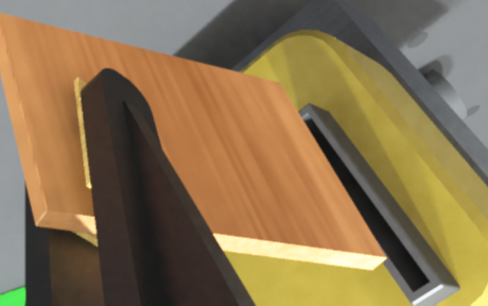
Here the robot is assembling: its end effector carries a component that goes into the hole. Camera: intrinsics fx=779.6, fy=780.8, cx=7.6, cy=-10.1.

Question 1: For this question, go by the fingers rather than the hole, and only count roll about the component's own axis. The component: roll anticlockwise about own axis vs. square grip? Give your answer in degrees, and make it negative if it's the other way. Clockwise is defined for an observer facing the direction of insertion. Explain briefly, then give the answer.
Across its tip, its midline runs from (316, 172) to (328, 161)
Square in the fingers, that would run from (316, 173) to (328, 161)
So it's rolled about 1° clockwise
Answer: -1
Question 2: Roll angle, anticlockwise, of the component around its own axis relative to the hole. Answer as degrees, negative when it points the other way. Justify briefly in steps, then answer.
Across its tip, its midline runs from (316, 172) to (328, 161)
Matched to the hole, that would run from (316, 172) to (328, 161)
So it's rolled about 0°
Answer: 0
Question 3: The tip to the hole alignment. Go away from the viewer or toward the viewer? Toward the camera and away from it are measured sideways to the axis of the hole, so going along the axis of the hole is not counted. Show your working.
Tip at (322, 167), hole at (356, 195)
Gap along the axis ≈ 21.4 mm
Pushed straight in, it lands at (371, 184)
Its miss has a component of 11.8 px toward the viewer
Scale that way ≈ 5.16 px/mm
Offset = 11.8 / 5.16 = 2.3 mm
Answer: Away
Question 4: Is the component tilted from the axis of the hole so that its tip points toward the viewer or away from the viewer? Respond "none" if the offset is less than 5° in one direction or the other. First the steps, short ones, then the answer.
Tip at (322, 167)
50 mm back along its center line: (89, 121)
If it were straight, that would be at (160, 111)
The difference has a component of 75.1 px away from the viewer
At about 5.28 px/mm, that's 75.1 / 5.28 = 14.2 mm
Its rear end leans asin(14.2 / 50) = 16° that way, so its tip points toward the viewer
Answer: Toward
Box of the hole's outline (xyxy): [294, 112, 430, 292]
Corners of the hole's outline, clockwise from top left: (294, 123), (307, 112), (430, 281), (413, 292)
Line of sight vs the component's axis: 43°
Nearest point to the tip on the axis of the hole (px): (306, 179)
